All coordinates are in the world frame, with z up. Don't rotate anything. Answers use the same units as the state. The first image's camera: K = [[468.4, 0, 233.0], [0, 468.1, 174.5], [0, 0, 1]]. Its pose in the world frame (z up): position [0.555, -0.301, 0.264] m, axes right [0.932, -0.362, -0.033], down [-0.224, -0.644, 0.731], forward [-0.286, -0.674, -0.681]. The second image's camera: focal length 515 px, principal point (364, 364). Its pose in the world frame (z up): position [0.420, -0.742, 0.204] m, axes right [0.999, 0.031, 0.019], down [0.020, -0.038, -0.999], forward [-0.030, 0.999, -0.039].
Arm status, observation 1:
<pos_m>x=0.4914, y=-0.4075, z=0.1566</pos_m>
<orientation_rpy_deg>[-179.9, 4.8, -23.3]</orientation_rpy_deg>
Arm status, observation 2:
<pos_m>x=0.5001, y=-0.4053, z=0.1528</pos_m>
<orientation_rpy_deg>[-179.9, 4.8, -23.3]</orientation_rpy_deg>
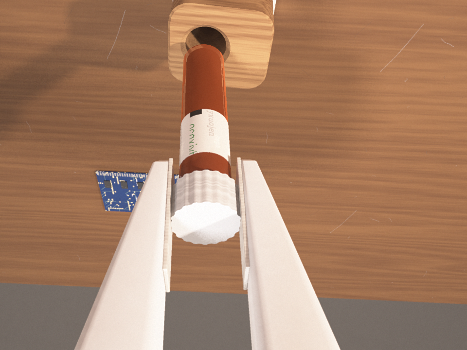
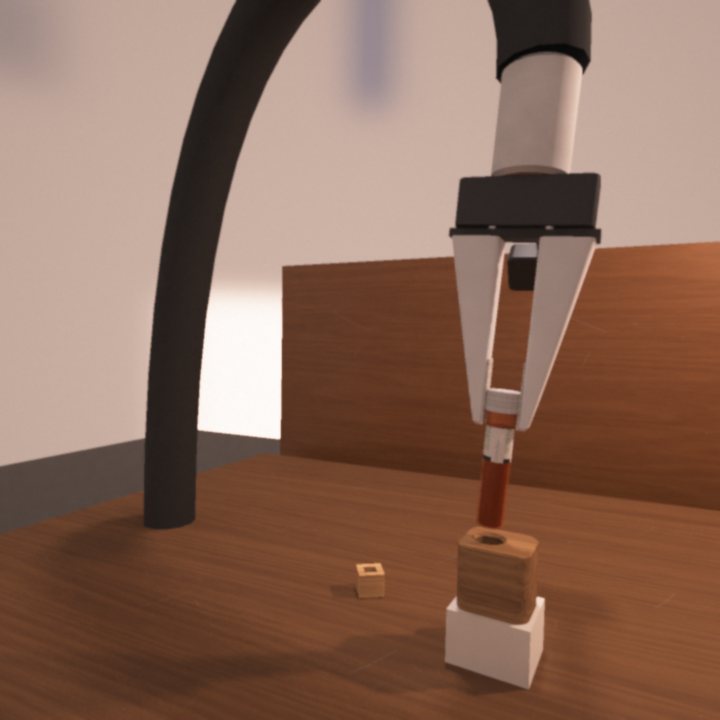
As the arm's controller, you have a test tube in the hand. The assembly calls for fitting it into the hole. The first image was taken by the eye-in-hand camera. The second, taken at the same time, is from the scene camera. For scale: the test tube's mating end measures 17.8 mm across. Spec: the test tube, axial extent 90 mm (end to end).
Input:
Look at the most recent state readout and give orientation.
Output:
[-179.9, 4.8, -23.3]
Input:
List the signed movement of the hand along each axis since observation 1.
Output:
x=0.0087, y=0.0022, z=-0.0038
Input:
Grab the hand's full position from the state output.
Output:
x=0.5001, y=-0.4053, z=0.1528
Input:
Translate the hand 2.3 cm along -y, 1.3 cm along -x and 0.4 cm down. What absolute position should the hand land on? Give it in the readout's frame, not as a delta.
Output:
x=0.4871, y=-0.4283, z=0.1488
